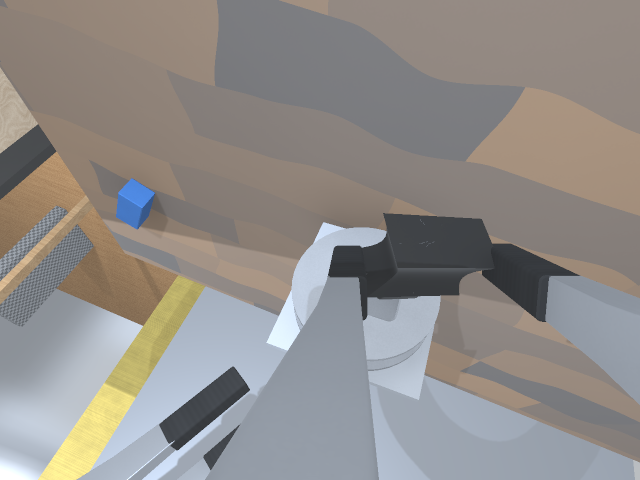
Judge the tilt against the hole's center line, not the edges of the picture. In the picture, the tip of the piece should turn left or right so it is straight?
right
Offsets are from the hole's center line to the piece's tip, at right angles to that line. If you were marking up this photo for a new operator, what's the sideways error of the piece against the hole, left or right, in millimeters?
Right, 5.2 mm
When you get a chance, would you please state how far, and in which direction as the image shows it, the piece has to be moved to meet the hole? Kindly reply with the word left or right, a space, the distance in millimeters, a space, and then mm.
left 5.2 mm
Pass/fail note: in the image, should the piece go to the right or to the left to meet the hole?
To the left
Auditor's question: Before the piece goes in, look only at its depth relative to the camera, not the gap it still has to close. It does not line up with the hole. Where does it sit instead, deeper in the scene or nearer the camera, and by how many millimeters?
Nearer the camera, 5.9 mm
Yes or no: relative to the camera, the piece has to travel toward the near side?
No
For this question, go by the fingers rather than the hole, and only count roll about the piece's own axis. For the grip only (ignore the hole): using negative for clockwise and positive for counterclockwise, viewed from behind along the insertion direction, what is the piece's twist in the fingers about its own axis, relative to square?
10°
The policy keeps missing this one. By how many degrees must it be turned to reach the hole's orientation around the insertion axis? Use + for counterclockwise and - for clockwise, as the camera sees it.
-30°
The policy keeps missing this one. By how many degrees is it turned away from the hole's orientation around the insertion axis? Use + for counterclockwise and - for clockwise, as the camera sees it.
30°
